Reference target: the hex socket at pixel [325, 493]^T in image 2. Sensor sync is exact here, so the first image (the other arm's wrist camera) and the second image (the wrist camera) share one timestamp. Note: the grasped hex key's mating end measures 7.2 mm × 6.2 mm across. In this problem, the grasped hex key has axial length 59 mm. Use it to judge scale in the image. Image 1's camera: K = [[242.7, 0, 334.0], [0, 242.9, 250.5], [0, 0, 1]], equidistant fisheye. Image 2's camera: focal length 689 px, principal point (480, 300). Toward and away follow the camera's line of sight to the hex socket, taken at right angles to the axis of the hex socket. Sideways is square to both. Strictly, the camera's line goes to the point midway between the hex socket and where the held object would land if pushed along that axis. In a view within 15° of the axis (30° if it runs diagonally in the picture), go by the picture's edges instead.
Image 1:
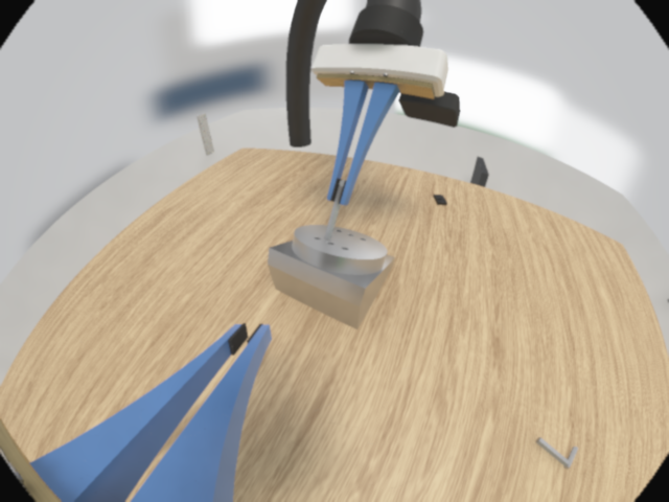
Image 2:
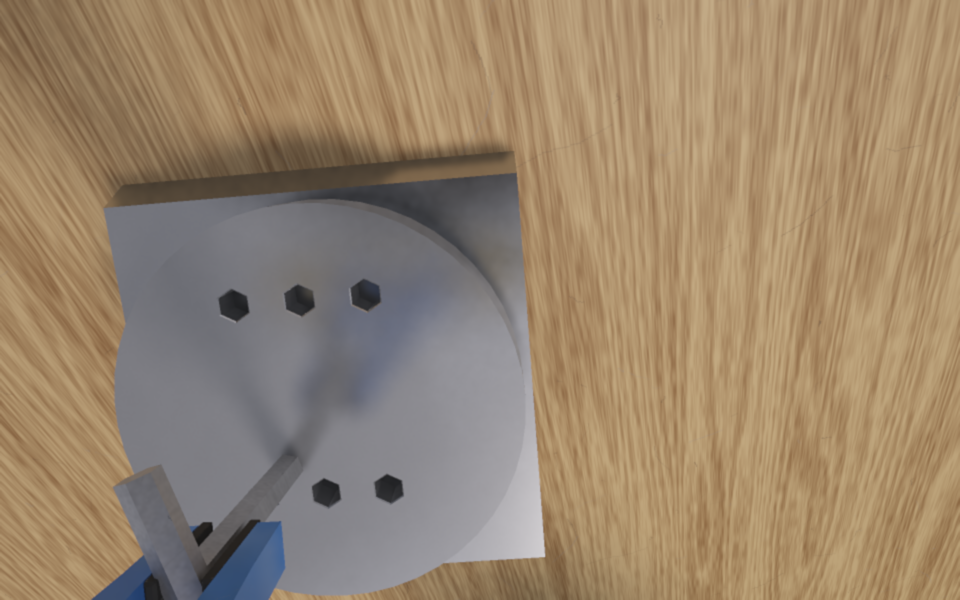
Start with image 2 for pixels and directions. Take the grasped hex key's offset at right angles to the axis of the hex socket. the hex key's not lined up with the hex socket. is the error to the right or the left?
to the left
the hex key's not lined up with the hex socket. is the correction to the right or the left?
to the right
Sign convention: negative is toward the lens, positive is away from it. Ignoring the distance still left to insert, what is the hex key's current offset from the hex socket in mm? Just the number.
-1
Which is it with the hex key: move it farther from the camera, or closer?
Move it farther from the camera, 1 mm.
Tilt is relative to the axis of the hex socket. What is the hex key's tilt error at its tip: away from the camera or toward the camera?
The tip is off by 5.9° away from the camera.
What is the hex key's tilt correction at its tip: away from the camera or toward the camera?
The tip needs 5.9° toward the camera.
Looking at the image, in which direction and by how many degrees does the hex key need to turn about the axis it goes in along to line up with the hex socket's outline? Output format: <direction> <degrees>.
clockwise 16.7
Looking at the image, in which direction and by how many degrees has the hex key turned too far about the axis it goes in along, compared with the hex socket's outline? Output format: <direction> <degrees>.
counterclockwise 16.7
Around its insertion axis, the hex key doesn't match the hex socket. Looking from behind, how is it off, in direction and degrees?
Counter-clockwise by 16.7°
